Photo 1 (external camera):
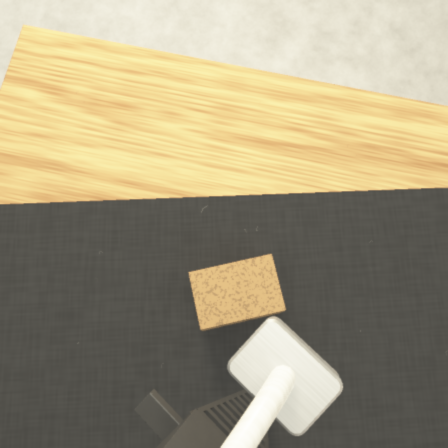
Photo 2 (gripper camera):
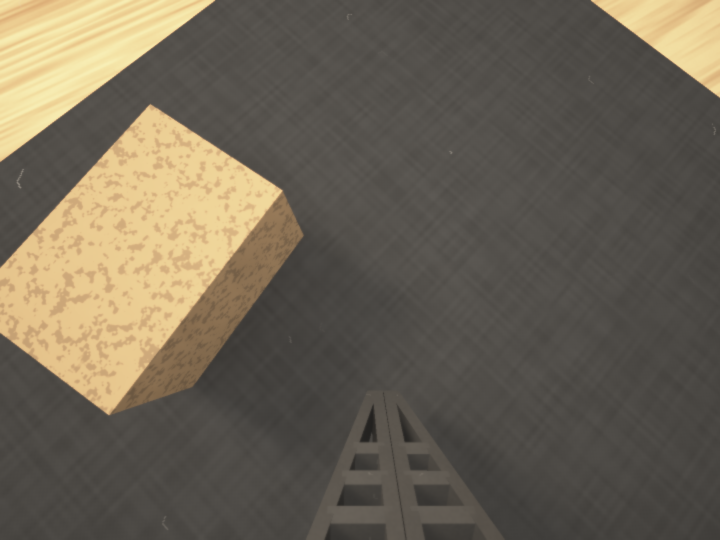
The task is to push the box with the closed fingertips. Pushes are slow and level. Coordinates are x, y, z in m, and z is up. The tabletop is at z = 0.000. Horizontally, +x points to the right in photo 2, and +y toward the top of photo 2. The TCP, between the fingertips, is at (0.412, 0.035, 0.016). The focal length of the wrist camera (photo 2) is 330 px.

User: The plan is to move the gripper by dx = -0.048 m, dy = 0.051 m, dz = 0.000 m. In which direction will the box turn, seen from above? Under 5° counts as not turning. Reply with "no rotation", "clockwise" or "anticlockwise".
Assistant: anticlockwise
